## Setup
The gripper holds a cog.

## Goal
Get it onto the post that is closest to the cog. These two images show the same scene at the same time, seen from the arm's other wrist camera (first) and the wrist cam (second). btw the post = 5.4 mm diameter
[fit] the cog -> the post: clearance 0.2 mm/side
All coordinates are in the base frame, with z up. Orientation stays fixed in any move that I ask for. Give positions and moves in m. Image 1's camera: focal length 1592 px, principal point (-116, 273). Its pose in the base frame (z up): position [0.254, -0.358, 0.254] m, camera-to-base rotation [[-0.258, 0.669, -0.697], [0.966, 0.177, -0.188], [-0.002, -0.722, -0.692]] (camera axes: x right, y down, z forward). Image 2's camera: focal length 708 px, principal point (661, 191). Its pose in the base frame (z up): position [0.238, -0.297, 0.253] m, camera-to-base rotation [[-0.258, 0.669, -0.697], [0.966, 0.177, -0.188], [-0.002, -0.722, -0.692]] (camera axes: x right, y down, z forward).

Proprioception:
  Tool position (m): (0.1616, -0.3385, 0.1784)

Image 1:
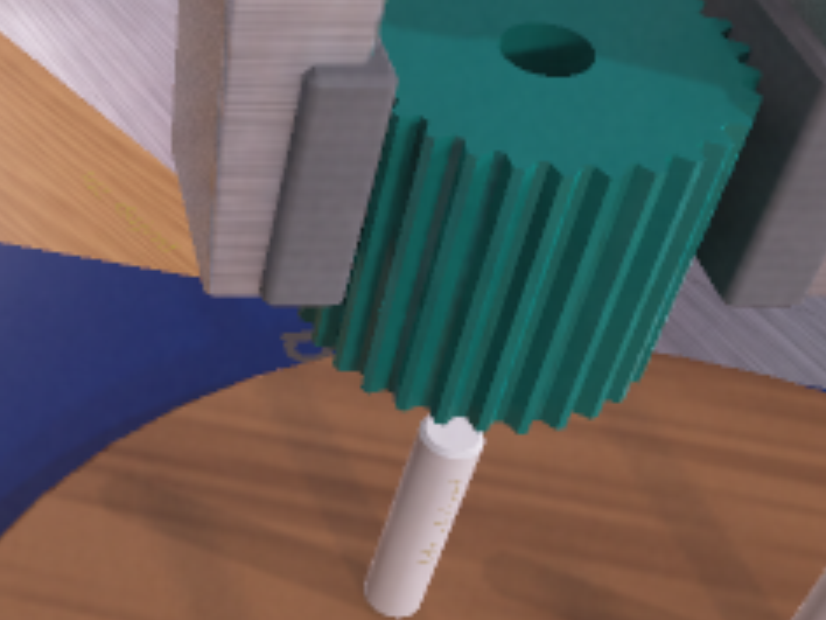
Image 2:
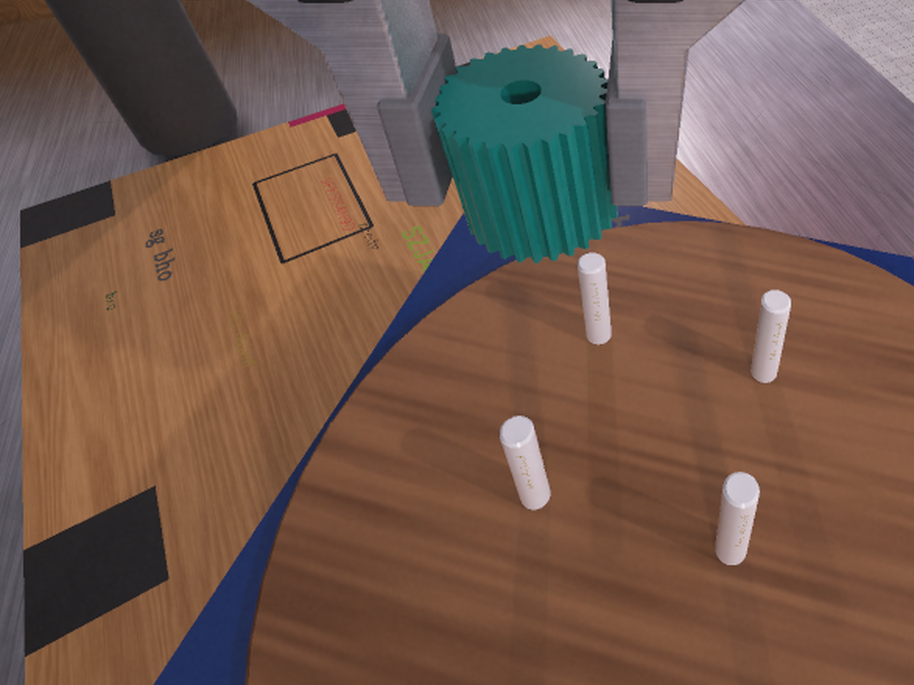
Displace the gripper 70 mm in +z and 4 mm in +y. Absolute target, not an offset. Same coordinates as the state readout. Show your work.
Now at (0.1616, -0.3385, 0.1784)
Move by (0.0000, 0.0040, 0.0700)
x: 0.1616 + 0.0000 = 0.1616
y: -0.3385 + 0.0040 = -0.3345
z: 0.1784 + 0.0700 = 0.2484
Answer: (0.1616, -0.3345, 0.2484)
